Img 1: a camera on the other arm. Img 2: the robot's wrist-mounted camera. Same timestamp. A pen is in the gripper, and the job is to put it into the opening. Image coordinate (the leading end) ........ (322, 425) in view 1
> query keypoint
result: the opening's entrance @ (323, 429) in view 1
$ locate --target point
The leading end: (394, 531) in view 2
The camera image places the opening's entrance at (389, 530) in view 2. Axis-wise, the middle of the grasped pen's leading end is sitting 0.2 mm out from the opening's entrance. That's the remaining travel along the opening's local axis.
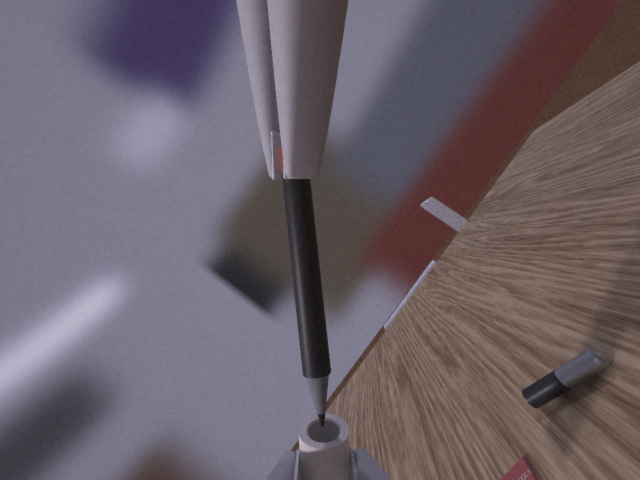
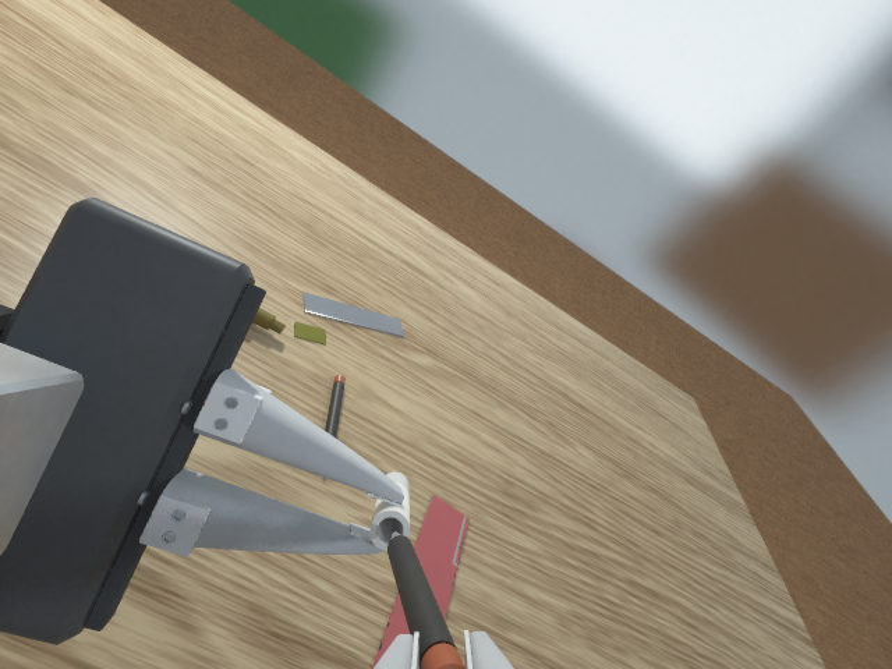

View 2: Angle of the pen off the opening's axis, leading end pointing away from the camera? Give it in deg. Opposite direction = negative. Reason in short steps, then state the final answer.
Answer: Leading end at (394, 531)
50 mm back along its center line: (416, 595)
If it were straight, that would be at (388, 599)
The difference has a component of 3.9 px towards the camera
At about 3.73 px/mm, that's 3.9 / 3.73 = 1.0 mm
Its rear end leans asin(1.0 / 50) = 1° that way, so its leading end points away from the camera
So: 1

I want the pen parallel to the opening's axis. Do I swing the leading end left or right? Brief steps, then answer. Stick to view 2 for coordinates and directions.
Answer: Leading end at (394, 531)
50 mm back along its center line: (416, 595)
If it were straight, that would be at (388, 599)
The difference has a component of 27.5 px right
At about 3.59 px/mm, that's 27.5 / 3.59 = 7.7 mm
Its rear end leans asin(7.7 / 50) = 9° that way, so its leading end points left
So: right

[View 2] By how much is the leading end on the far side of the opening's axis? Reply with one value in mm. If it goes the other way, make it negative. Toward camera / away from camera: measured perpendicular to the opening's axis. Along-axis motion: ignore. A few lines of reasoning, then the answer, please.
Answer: View 2: leading end at (394, 531), opening at (389, 530)
View 1: leading end at (322, 425), opening at (323, 429)
Let g be the gap along the axis, d the offset away from view 2's camera, and s the offset to the right in view 2
s ≈ 1.6 mm
In view 2 it looks 0.2 mm out along the axis: 0.34 g + 0.94 d - 0.01 s = 0.2
In view 1 it looks 1.1 mm out along the axis: 0.8 g + 0.18 d + 0.57 s = 1.1
Solving: g = 0.2 mm, d = 0.2 mm
So: 0.2
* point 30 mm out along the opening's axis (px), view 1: (320, 335)
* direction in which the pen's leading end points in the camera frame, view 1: [0.11, 0.99, -0.03]
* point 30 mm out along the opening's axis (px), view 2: (386, 565)
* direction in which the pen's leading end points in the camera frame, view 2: [-0.24, 0.07, 0.97]
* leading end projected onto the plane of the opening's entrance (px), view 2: (394, 531)
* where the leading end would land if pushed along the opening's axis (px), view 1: (322, 426)
